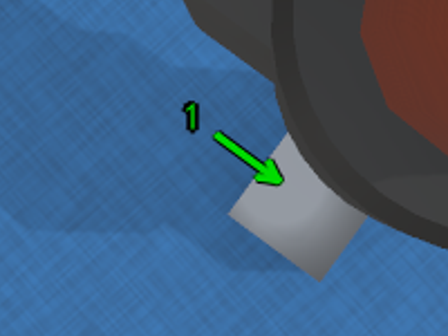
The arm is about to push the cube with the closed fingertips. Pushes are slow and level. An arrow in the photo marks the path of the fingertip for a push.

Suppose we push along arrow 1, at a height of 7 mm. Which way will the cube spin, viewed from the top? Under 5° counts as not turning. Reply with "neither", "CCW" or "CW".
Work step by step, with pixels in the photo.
The push goes from [217, 135] to [278, 180].
In the photo, it goes mostly right.
The center of mass is at [305, 200].
The push's line passes through the center of mass.
Pushing right, through the center of mass, slides it with almost no turn.
Answer: neither
